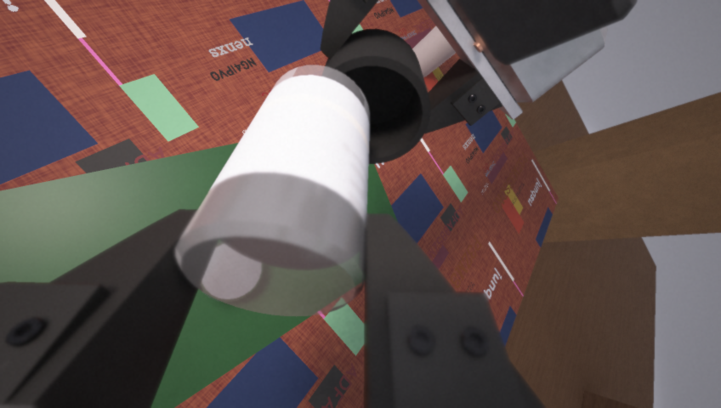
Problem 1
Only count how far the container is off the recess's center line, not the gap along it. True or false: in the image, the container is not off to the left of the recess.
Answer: False
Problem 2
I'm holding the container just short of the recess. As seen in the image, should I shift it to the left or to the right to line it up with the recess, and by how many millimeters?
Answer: To the right, 22 mm
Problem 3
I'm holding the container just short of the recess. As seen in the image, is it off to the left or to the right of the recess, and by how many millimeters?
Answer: To the left, 22 mm
